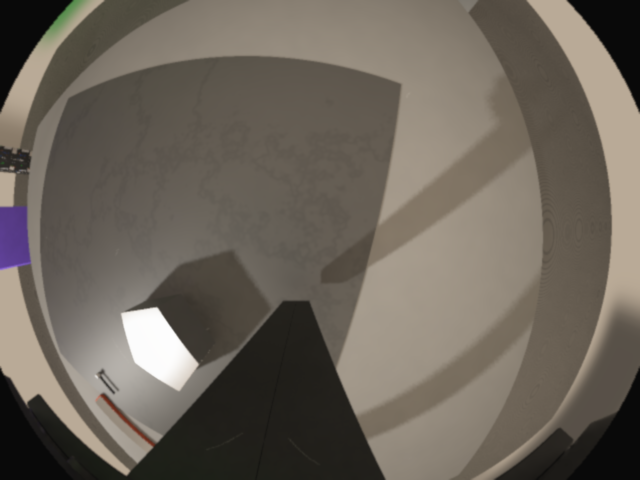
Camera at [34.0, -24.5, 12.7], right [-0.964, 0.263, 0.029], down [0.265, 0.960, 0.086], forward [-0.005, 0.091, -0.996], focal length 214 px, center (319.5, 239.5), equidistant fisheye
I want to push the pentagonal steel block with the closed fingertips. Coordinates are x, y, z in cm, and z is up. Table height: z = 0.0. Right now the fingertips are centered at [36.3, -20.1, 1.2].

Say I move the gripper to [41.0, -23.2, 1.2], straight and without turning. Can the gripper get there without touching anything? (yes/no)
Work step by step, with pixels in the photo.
Path of the gripper's tip: [296, 306] to [208, 274]
Height above the table: 1.2 cm to 1.2 cm
Nothing is in the way.
Answer: yes

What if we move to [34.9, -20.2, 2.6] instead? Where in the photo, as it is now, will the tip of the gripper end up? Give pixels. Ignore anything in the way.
[319, 308]
